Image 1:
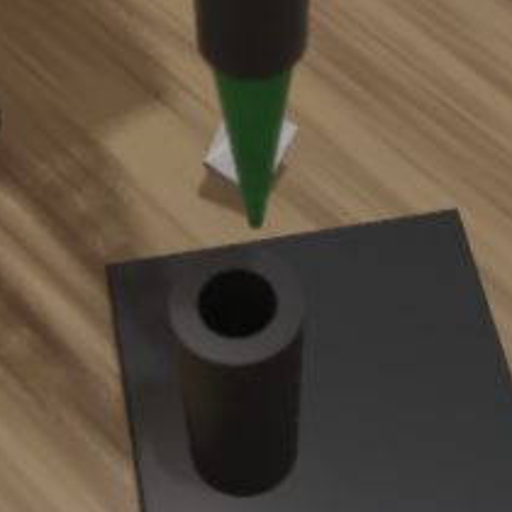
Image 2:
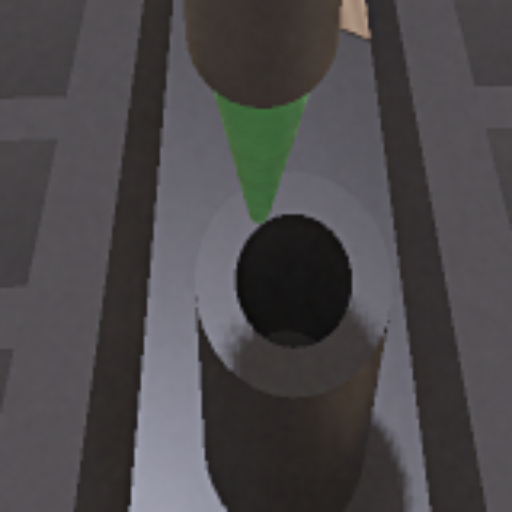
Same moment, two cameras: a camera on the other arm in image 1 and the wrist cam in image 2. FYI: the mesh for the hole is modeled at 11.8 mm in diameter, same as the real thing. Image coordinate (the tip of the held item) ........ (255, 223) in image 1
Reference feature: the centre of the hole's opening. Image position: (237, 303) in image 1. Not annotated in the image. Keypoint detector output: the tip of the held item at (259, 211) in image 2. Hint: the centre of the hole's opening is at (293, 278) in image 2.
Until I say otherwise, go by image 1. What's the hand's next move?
Shift the held item 2.9 mm to the left and 2.1 mm nearer to the camera. Then push it straight in.

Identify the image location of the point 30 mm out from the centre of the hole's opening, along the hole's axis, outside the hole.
(231, 185)

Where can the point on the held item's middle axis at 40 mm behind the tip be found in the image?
(251, 14)

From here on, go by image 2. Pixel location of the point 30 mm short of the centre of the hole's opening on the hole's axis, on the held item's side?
(300, 154)

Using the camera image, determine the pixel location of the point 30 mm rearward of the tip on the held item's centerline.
(261, 64)

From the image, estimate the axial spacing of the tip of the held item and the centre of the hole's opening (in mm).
18.0 mm

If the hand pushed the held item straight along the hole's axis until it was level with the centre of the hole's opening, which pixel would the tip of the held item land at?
(258, 281)

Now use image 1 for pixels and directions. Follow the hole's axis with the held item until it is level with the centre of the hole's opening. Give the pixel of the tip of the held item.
(256, 290)

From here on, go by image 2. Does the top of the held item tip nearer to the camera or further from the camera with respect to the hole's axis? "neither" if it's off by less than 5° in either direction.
neither
